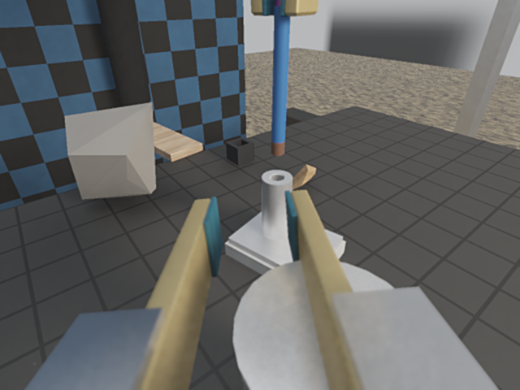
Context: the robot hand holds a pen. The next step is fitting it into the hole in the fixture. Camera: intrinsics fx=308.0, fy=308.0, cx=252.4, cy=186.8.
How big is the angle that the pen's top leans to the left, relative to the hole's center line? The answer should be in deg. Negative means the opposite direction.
0.0
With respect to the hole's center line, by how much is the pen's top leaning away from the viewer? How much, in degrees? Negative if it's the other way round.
0.0
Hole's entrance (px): [277, 177]
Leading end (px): [277, 154]
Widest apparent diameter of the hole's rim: 14 px
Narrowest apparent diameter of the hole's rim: 7 px
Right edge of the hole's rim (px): [284, 177]
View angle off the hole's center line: 60.8 degrees
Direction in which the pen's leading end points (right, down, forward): [0.01, 0.86, 0.52]
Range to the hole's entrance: 19.4 cm
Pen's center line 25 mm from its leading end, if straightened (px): [278, 113]
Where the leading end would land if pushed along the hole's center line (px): [276, 177]
